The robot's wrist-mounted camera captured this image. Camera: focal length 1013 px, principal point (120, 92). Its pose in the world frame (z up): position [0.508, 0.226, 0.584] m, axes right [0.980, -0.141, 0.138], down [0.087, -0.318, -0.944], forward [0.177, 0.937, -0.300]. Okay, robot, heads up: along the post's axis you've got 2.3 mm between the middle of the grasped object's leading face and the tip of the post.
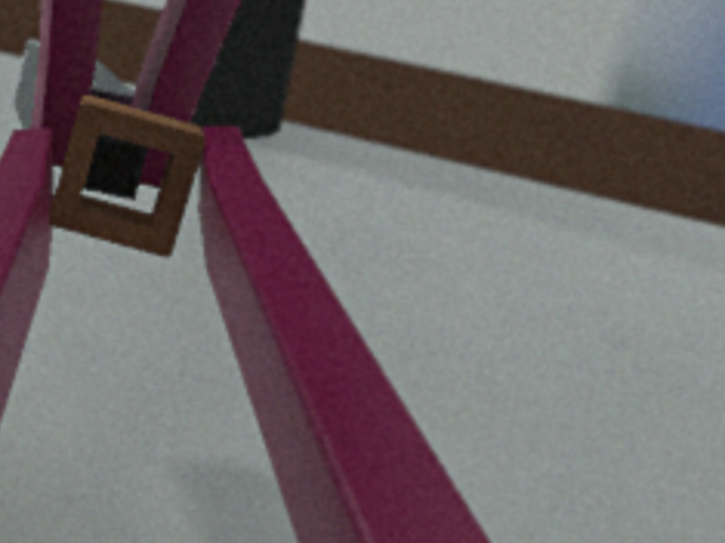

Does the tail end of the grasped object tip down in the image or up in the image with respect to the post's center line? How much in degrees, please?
Up, 2°
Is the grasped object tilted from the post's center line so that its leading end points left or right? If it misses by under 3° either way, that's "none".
Right
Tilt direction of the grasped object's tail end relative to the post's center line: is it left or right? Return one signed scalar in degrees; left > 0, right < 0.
10
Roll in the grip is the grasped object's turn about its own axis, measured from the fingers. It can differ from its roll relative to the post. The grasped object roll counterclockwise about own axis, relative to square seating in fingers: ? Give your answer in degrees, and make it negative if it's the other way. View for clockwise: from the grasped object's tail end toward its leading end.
-16
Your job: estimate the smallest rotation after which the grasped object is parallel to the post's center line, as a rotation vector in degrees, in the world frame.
[1, 2, 10]
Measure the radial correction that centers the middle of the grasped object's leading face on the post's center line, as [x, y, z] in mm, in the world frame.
[-1.6, 0.0, -0.2]
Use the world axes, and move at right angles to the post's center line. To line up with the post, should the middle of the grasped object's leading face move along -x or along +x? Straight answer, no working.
-x
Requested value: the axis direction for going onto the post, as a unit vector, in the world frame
[0.00, 0.98, -0.17]
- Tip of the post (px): (113, 166)
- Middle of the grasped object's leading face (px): (126, 168)
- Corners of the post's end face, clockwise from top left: (97, 139), (141, 148), (130, 192), (86, 183)
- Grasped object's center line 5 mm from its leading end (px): (126, 175)
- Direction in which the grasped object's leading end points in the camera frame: [0.00, -0.12, 0.99]
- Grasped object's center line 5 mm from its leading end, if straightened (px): (131, 176)
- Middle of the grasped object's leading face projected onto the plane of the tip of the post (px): (123, 165)
